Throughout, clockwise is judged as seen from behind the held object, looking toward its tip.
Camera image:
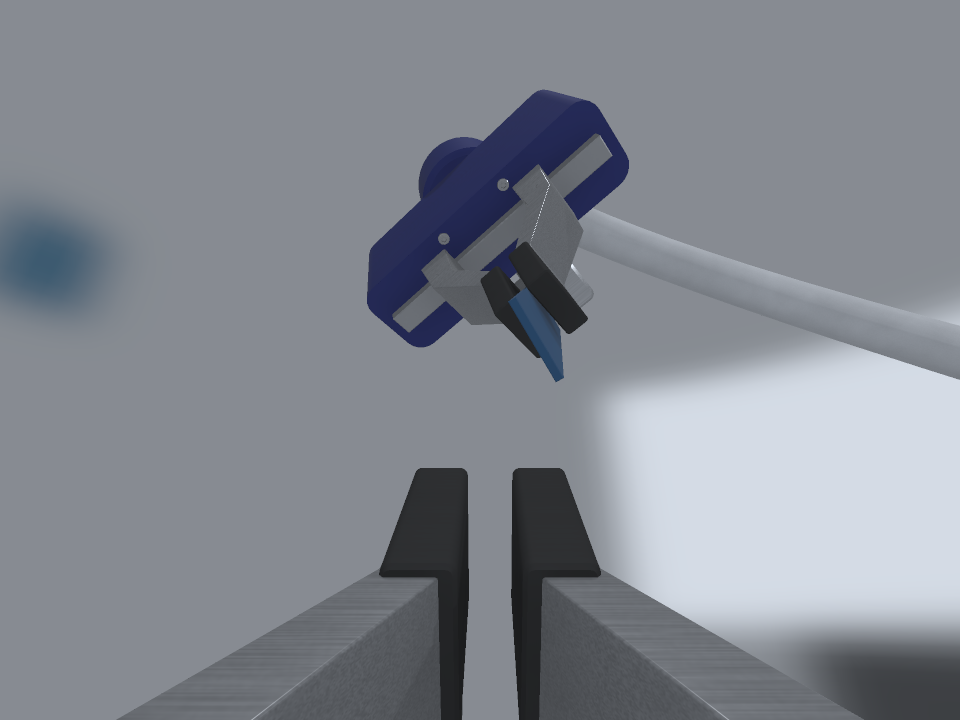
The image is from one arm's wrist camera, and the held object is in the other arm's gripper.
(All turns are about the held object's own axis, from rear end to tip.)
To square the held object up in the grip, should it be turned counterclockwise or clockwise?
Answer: clockwise
